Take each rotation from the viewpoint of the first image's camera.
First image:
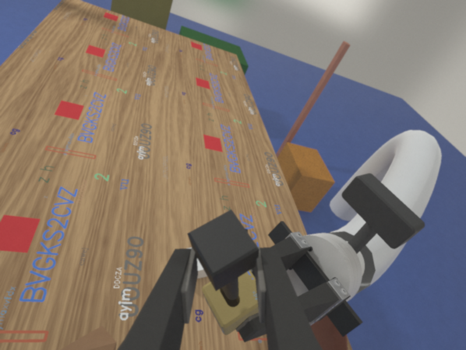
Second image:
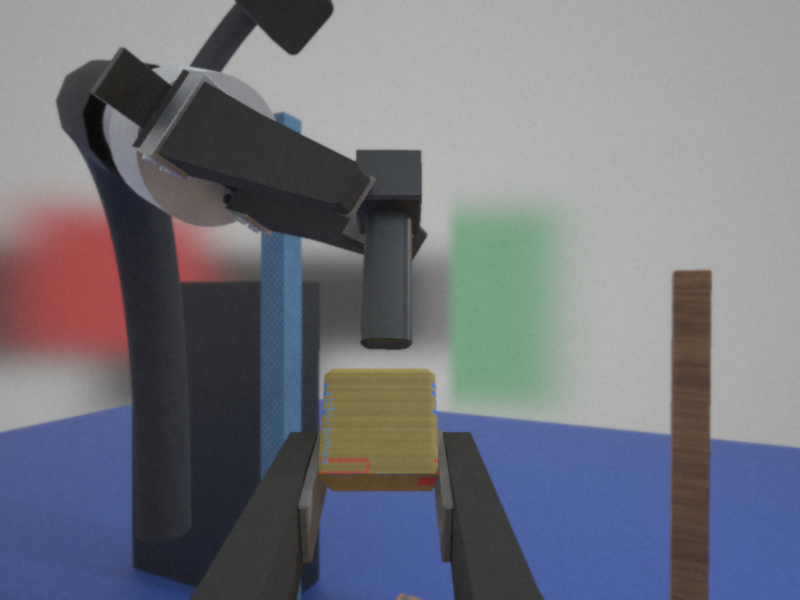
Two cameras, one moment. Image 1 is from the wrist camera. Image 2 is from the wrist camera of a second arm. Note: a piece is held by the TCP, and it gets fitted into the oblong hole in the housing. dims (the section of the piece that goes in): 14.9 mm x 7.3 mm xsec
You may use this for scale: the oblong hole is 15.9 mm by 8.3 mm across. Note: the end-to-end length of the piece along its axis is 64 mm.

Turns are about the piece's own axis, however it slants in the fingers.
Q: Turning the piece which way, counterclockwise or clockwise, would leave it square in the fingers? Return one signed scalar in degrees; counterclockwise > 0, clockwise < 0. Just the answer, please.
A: -31
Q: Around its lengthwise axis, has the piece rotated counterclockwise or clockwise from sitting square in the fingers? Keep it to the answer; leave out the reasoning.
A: Counterclockwise
